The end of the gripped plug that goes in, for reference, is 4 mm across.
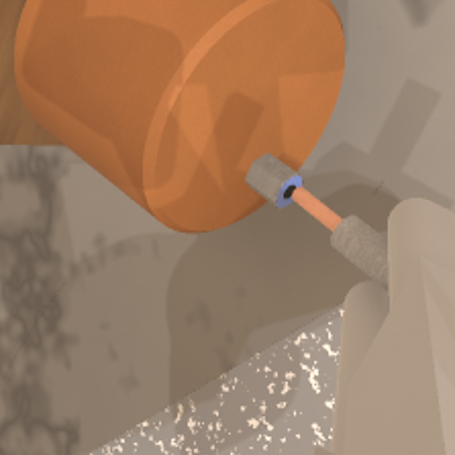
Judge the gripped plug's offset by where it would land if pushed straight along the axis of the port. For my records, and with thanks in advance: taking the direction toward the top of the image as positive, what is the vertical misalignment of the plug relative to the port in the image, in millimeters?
+0.9 mm
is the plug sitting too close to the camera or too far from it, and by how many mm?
too far from the camera, 2.6 mm
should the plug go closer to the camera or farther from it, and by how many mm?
closer to the camera, 2.6 mm
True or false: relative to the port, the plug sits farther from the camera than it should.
True
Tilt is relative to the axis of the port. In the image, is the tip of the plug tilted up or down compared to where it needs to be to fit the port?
up
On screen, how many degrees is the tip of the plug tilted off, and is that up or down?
2.9°, up
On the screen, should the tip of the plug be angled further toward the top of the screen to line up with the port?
No
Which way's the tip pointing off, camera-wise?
Away from the camera.
